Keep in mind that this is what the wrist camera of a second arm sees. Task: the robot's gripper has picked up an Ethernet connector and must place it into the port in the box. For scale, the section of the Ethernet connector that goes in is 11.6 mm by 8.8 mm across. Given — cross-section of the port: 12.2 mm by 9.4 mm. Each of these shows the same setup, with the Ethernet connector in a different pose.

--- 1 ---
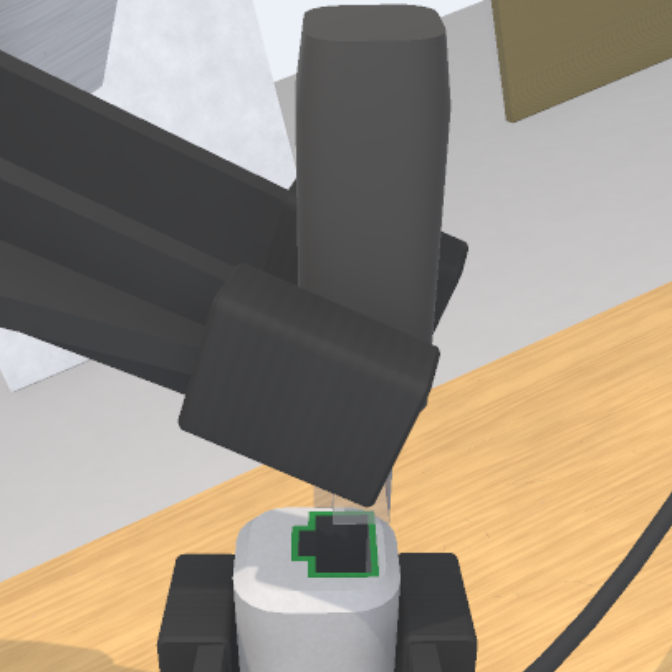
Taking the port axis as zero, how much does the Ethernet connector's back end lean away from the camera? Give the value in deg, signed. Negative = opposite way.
0
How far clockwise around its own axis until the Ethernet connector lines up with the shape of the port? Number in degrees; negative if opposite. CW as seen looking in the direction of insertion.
+1
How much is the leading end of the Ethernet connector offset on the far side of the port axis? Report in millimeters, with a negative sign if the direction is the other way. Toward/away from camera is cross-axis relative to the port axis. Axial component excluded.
-4.0
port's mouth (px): (342,543)

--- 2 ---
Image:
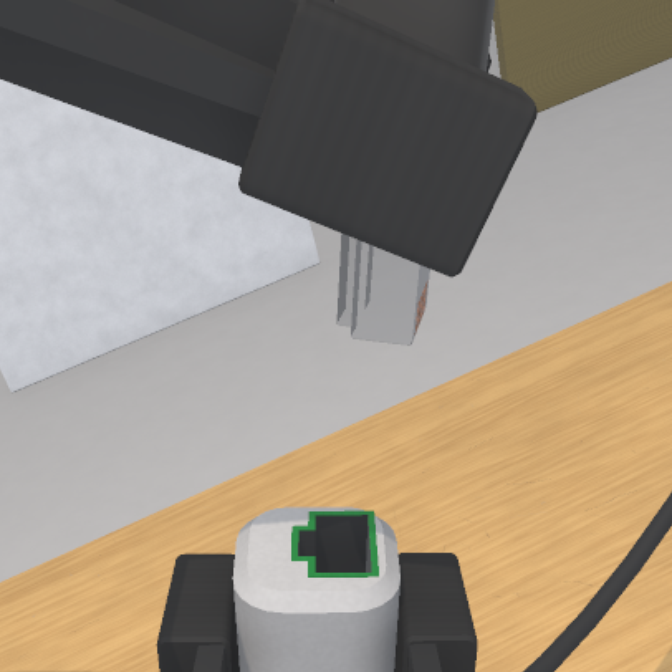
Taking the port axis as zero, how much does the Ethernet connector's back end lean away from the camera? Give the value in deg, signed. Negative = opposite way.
+5
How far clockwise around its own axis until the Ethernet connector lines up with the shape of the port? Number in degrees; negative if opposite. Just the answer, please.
-13
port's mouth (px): (342,543)

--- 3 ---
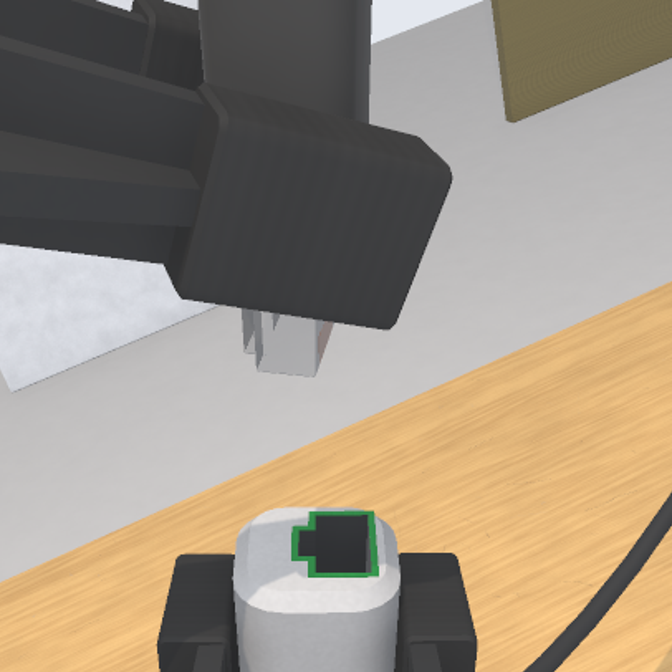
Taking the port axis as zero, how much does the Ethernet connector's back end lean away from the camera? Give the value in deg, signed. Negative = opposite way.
-4
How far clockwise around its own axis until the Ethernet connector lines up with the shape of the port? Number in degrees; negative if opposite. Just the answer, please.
-11
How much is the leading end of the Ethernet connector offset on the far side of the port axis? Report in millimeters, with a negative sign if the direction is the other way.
+0.1
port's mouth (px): (342,543)

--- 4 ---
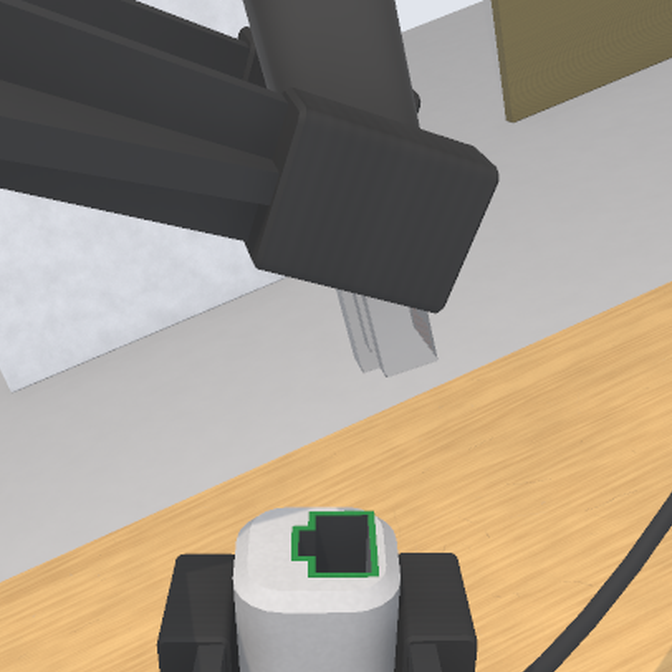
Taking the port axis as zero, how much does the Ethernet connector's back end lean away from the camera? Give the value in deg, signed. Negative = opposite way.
+2
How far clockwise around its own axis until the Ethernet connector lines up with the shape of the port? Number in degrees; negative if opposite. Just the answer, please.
+11
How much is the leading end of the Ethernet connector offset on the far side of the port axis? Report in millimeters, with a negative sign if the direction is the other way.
+11.6
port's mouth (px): (342,543)

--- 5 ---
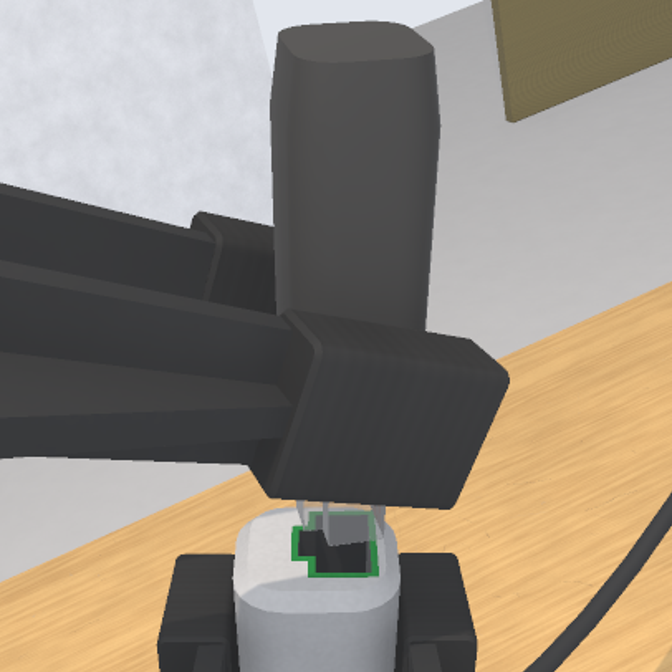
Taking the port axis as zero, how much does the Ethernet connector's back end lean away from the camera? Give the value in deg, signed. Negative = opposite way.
0
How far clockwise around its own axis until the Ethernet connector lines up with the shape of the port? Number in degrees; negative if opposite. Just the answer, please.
+12
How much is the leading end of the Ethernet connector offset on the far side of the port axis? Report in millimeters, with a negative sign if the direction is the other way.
-6.5
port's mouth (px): (342,543)

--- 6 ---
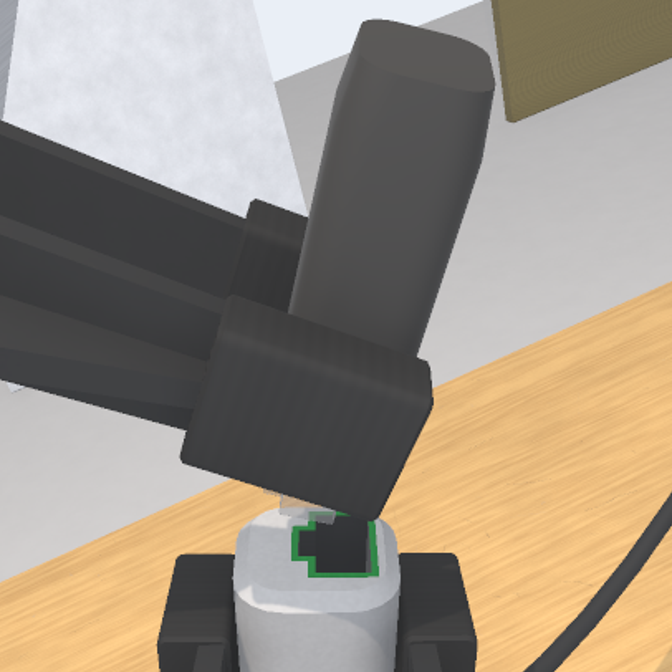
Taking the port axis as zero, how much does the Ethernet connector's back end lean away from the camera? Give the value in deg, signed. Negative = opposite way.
-5
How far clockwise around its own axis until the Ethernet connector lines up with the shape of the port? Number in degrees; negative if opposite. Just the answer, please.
-2
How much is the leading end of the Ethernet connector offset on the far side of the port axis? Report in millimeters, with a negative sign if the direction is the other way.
-1.5
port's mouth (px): (342,543)
